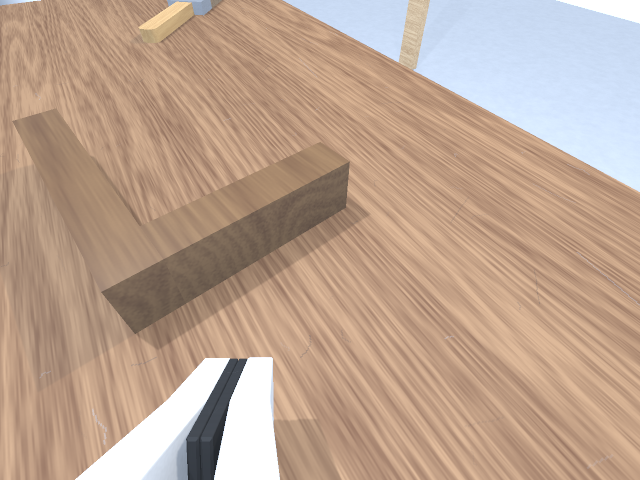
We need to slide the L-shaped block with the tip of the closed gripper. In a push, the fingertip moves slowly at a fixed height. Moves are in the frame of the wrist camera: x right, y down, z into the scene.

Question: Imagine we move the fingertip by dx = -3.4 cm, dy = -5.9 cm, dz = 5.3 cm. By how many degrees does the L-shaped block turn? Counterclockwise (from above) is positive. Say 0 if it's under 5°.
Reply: 6
